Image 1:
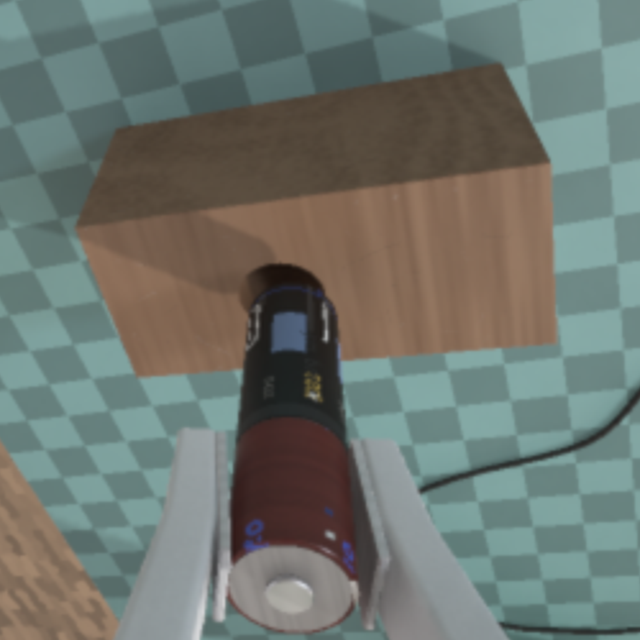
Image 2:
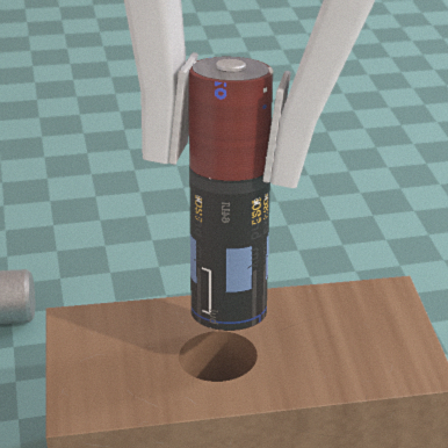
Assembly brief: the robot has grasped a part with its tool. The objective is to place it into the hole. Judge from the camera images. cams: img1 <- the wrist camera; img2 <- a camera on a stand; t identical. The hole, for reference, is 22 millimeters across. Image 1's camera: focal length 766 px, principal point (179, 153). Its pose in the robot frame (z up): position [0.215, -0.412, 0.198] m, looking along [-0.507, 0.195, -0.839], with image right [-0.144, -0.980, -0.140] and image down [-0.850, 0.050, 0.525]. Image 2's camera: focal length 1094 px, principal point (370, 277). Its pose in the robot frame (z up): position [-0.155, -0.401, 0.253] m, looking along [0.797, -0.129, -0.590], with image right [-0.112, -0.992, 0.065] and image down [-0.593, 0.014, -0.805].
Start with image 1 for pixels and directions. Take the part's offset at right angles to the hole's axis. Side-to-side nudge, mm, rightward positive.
-2.8 mm

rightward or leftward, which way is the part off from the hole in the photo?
rightward

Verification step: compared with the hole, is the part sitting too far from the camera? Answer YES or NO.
NO

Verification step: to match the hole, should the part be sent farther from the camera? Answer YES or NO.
YES

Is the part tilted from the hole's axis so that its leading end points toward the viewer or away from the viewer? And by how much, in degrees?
away, 8°
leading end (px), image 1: (292, 319)
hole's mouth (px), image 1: (281, 296)
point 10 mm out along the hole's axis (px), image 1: (280, 324)
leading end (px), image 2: (228, 312)
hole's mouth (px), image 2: (218, 355)
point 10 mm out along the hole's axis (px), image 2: (217, 328)
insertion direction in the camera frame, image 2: [-0.07, 0.81, 0.59]
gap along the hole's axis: 12.3 mm
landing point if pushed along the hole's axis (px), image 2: (229, 346)
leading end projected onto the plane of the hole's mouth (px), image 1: (293, 284)
